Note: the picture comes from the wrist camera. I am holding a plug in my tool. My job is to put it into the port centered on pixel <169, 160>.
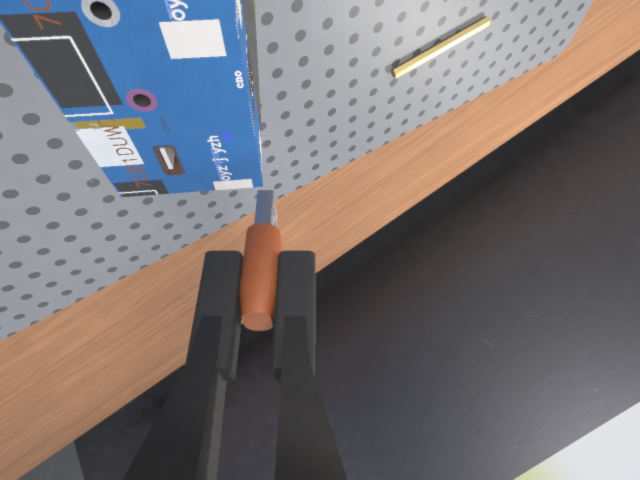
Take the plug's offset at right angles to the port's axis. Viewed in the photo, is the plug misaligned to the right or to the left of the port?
Right
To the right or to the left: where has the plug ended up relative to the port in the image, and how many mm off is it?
To the right, 28.6 mm
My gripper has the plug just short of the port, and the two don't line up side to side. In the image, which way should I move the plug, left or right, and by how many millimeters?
Left, 28.6 mm
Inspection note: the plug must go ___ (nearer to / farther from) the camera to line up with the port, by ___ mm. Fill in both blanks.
Farther from, 7.2 mm
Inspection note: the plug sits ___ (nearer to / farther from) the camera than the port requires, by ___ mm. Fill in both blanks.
Nearer to, 7.2 mm
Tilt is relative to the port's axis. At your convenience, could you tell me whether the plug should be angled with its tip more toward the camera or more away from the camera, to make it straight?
Toward
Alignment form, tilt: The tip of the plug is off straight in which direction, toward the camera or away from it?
The tip is off straight by 3.9° away from the camera.
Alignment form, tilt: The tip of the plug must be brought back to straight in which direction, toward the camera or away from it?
The tip must be brought back 3.9° toward the camera.
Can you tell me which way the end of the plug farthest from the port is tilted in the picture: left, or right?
Left
